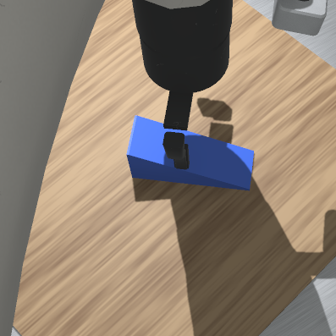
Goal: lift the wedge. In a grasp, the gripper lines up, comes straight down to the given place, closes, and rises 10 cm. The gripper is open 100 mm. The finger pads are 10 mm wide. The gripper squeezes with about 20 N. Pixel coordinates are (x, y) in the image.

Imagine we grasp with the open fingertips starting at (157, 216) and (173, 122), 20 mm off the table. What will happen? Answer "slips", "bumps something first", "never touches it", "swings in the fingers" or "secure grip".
secure grip
